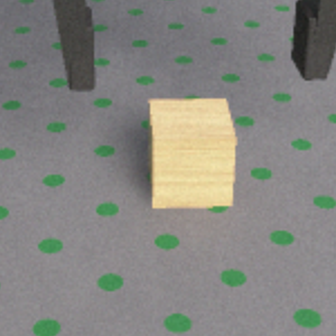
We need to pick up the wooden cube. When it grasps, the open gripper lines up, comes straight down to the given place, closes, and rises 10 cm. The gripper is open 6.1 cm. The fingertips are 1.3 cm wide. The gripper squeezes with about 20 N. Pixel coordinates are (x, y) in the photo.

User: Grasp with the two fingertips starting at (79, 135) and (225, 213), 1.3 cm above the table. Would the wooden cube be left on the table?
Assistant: Yes
